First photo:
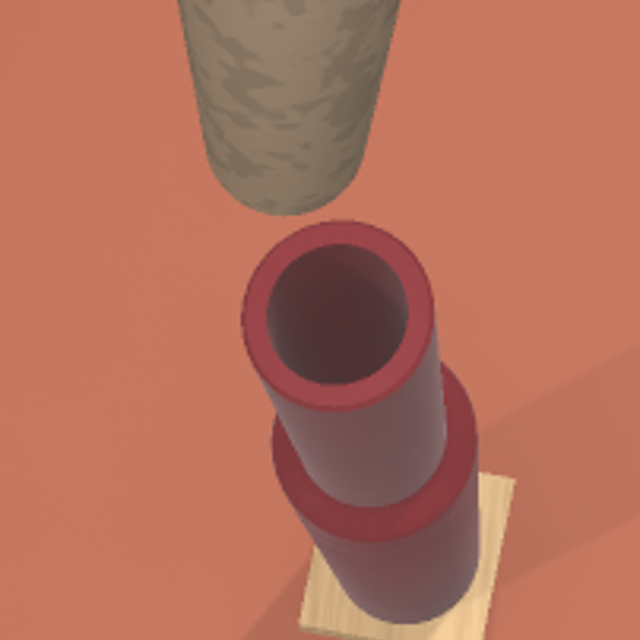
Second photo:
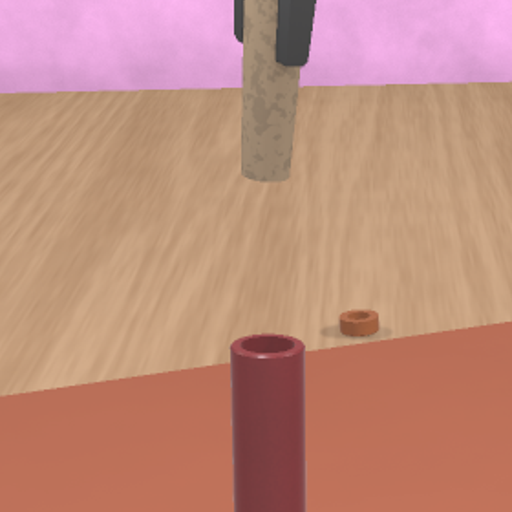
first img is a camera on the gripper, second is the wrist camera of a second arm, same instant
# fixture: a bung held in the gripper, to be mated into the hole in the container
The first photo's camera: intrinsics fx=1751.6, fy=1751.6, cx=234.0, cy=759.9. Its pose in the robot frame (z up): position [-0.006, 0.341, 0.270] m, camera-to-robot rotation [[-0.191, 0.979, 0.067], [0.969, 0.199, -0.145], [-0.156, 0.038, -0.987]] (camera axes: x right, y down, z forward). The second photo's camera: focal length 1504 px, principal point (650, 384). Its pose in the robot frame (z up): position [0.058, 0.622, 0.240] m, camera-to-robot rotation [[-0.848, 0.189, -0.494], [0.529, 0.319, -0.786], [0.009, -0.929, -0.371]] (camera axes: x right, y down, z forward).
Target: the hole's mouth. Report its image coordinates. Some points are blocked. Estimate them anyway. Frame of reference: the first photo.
(336, 314)
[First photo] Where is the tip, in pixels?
(285, 136)
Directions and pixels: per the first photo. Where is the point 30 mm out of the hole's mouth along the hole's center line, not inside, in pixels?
(297, 180)
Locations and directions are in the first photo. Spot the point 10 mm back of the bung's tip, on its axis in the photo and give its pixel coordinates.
(287, 63)
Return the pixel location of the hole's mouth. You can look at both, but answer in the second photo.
(267, 344)
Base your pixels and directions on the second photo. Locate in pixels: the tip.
(265, 174)
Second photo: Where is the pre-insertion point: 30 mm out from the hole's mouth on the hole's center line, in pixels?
(265, 208)
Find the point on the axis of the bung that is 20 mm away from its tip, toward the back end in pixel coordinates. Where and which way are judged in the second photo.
(270, 79)
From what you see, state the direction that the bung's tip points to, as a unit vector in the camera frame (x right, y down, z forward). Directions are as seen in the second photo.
[-0.16, 0.90, 0.41]
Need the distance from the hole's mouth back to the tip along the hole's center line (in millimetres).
37 mm
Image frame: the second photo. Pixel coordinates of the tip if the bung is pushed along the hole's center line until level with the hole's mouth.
(267, 344)
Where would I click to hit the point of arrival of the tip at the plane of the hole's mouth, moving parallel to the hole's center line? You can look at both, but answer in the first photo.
(337, 314)
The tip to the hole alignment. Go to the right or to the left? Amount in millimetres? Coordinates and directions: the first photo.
0 mm
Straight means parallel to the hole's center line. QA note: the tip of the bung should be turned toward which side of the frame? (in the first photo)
Right
